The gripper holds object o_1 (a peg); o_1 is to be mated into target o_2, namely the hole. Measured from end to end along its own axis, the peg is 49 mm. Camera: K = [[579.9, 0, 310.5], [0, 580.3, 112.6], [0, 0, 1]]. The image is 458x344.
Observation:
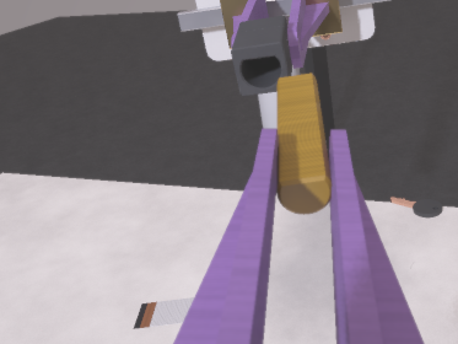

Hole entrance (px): [261, 70]
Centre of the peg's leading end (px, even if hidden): [297, 84]
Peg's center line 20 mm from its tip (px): [299, 120]
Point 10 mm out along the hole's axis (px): [258, 84]
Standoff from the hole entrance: 1.31 cm
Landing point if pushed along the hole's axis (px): [297, 65]
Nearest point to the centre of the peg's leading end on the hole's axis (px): [257, 89]
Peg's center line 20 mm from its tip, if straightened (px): [295, 121]
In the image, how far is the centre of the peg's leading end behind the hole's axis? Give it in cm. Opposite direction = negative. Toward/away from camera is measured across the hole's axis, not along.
-0.27
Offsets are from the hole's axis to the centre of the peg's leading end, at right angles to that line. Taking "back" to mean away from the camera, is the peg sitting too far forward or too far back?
too far forward
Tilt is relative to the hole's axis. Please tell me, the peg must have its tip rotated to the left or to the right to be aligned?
To the right.
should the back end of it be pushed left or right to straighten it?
left
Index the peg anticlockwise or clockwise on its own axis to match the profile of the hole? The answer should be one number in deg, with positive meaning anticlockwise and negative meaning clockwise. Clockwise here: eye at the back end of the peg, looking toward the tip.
+1
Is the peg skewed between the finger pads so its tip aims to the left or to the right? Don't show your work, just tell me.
Left
